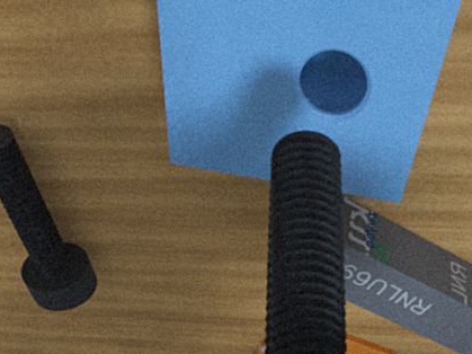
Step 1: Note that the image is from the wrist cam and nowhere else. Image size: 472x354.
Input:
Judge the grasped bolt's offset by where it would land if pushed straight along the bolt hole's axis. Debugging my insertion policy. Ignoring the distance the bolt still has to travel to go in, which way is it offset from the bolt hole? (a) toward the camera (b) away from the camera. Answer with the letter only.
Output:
a
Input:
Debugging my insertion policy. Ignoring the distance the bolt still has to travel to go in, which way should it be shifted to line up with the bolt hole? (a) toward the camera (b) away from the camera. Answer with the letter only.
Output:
b
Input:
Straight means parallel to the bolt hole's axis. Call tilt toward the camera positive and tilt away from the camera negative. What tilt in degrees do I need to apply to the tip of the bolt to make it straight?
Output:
-6°
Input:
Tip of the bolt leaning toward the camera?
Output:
Yes
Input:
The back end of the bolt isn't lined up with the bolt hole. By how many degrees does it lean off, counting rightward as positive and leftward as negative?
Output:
+8°
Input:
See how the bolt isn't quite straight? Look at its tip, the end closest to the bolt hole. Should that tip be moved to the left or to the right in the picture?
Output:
Right
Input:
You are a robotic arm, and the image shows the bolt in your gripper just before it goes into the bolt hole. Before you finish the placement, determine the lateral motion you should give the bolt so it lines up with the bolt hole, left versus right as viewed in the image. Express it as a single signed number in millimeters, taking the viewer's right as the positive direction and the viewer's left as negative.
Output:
+2 mm
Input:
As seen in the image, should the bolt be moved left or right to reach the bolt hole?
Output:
Right
